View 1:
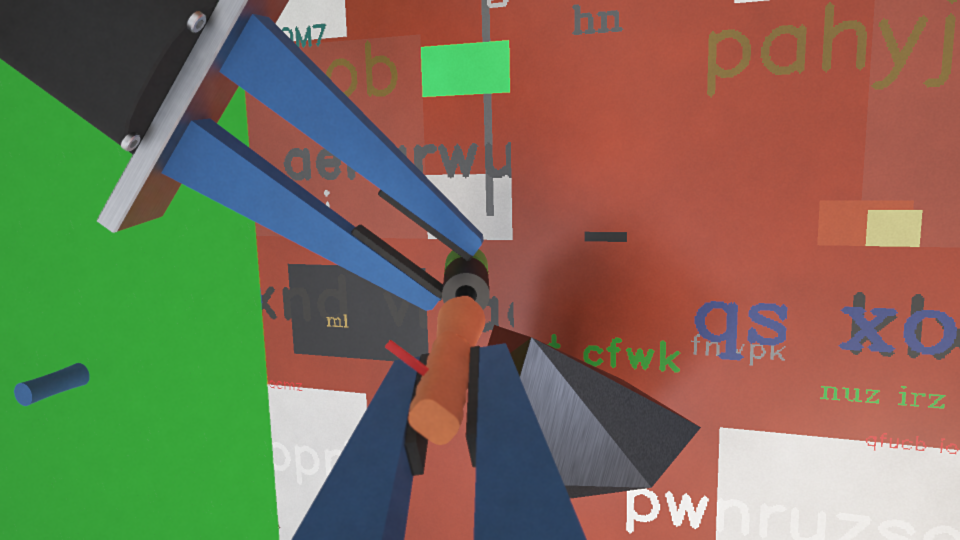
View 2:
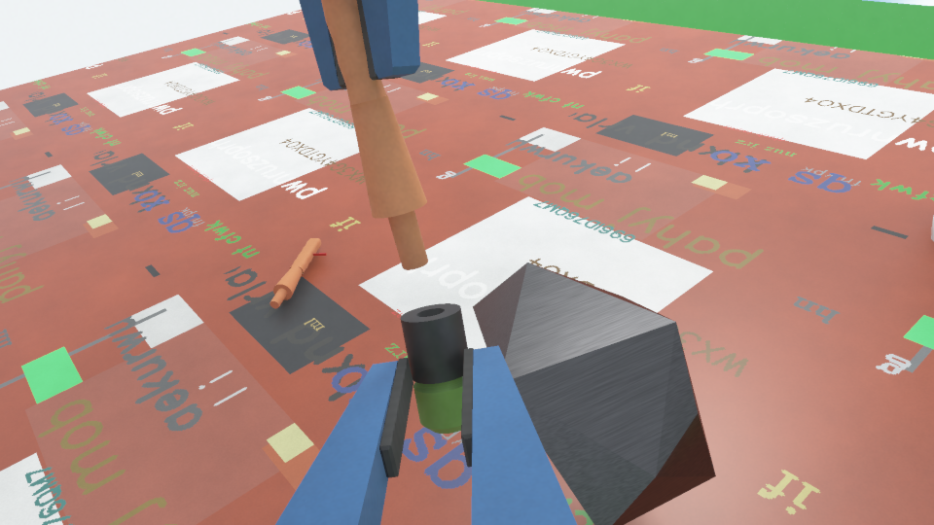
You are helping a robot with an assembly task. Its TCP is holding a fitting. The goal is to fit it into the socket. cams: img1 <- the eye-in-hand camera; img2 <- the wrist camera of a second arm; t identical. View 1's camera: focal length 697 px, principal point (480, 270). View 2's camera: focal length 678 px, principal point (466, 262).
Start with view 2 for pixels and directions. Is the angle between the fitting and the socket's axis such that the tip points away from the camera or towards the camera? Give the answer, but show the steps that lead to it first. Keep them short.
If it were straight, the fitting would be seen about 80° from end-on
It's seen about 73° from end-on
Its back end leans 80 - 73 = 7° towards the camera, so its tip points away from the camera
Answer: Away
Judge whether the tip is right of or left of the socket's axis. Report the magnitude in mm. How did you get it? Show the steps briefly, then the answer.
Tip at (415, 265), socket at (430, 312)
Gap along the axis ≈ 10.1 mm
Pushed straight in, it lands at (424, 314)
Its miss has a component of 6.1 px left
Scale that way ≈ 5.07 px/mm
Offset = 6.1 / 5.07 = 1.2 mm
Answer: Left, 1.2 mm
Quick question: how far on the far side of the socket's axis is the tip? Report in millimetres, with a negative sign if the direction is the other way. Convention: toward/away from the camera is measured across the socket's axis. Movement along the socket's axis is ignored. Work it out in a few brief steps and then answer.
View 2: tip at (415, 265), socket at (430, 312)
View 1: tip at (465, 306), socket at (465, 295)
Let g be the gap along the axis, d the offset away from view 2's camera, and s the offset to the right in view 2
s ≈ -1.2 mm
In view 2 it looks 9.6 mm out along the axis: 0.97 g + 0.25 d = 9.6
In view 1 it looks -0.1 mm across the axis (right is positive): 0.9 d - 0.45 s = -0.1
Solving: g = 10.1 mm, d = -0.7 mm
Answer: -0.7
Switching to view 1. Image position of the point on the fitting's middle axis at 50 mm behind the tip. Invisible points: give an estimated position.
(443, 385)
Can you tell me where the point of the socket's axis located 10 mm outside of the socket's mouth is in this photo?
(465, 311)
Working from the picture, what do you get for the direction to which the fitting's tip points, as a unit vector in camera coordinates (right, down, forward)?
[0.05, -0.22, 0.97]
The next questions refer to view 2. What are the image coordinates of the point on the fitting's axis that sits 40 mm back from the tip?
(356, 56)
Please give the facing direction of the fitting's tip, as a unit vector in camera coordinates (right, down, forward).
[0.24, 0.92, 0.31]
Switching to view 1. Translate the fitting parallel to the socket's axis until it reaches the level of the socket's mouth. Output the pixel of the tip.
(465, 290)
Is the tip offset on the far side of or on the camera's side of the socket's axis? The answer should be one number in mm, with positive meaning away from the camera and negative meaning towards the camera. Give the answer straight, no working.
-1.4
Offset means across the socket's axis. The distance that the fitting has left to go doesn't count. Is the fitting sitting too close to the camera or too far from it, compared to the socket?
Too close
